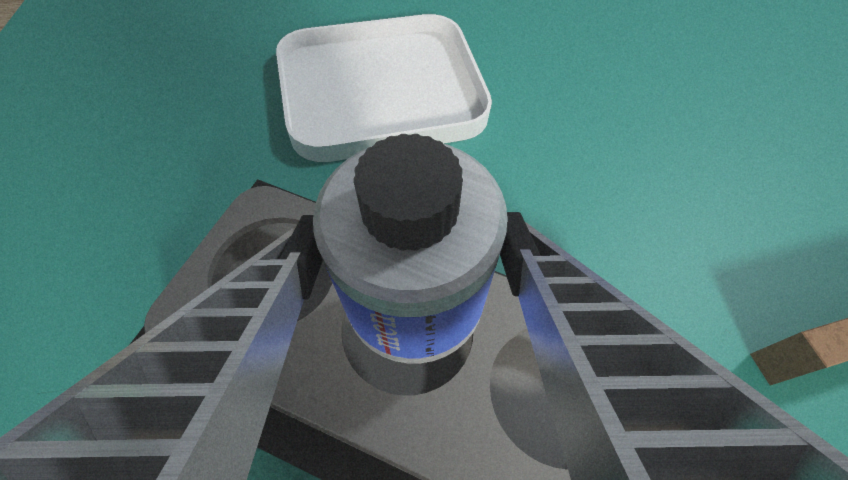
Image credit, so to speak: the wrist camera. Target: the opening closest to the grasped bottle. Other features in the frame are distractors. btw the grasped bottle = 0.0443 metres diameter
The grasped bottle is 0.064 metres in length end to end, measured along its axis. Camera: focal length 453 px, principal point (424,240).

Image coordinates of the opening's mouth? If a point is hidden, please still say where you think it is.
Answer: (407,327)
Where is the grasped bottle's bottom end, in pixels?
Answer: (414,296)
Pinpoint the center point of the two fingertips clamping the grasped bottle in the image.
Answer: (411,230)
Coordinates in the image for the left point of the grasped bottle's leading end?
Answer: (353,295)
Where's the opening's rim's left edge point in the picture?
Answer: (341,325)
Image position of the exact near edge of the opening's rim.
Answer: (405,395)
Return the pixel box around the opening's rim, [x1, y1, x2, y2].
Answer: [341, 268, 473, 395]
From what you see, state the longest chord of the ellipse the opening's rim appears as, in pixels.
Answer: 132 px
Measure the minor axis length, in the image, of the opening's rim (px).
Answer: 127 px
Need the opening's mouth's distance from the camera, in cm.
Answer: 17.0 cm
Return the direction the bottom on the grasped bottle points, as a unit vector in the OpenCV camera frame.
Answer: [0.00, 0.49, 0.87]
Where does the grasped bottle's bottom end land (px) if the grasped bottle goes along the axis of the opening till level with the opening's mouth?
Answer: (413,322)
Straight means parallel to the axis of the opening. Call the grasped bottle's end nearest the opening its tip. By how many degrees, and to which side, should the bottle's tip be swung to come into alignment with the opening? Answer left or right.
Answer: 2 degrees, left
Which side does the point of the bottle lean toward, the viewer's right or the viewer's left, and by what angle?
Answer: The viewer's right, 2°
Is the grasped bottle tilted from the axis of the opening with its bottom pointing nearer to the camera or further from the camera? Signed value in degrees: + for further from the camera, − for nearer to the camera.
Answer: +1
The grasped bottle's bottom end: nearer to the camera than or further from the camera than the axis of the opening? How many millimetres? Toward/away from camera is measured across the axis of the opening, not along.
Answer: further, 2.1 mm
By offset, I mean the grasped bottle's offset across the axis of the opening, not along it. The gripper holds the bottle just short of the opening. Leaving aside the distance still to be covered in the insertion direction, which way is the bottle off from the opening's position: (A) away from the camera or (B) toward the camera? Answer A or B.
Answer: A
